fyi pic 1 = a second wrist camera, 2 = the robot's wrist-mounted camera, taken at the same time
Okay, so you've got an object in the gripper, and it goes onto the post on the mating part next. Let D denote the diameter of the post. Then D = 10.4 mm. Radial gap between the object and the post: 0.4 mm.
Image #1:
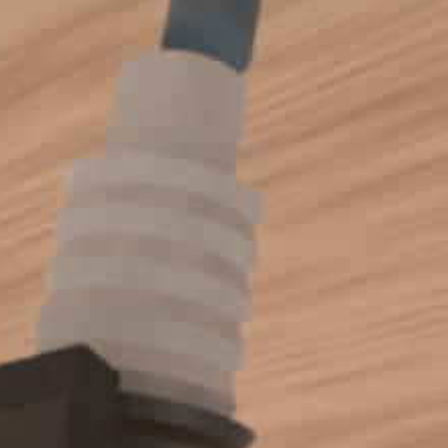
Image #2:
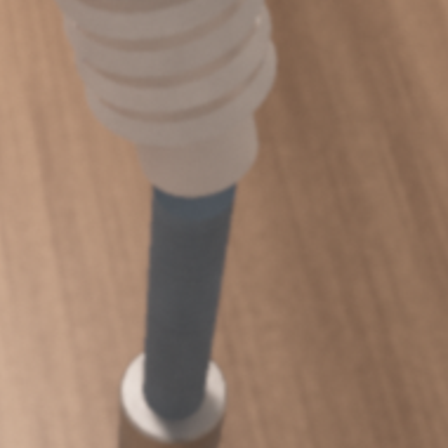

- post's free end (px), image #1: (206, 50)
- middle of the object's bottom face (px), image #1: (183, 81)
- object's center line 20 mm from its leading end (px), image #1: (155, 249)
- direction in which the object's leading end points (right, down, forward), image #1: [0.15, -0.94, 0.29]
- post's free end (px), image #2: (194, 183)
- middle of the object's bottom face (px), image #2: (198, 151)
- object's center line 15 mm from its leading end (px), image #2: (178, 65)
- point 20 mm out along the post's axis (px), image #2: (204, 88)
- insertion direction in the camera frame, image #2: [-0.02, 0.50, 0.87]
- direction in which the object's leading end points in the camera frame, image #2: [0.19, 0.60, 0.78]
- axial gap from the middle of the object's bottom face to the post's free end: 4.1 mm
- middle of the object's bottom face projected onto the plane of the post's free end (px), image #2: (196, 169)
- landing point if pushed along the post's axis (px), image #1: (188, 53)
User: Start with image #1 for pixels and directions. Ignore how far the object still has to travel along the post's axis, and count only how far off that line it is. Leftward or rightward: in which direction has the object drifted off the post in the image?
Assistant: Leftward
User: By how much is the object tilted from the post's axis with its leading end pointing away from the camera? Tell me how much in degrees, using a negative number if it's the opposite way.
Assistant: -14.2
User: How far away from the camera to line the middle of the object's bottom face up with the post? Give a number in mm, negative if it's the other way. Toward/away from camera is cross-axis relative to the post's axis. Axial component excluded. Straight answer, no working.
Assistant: -1.0
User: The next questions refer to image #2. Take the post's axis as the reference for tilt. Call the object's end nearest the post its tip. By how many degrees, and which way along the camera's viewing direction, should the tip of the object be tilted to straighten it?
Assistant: 6.5° away from the camera
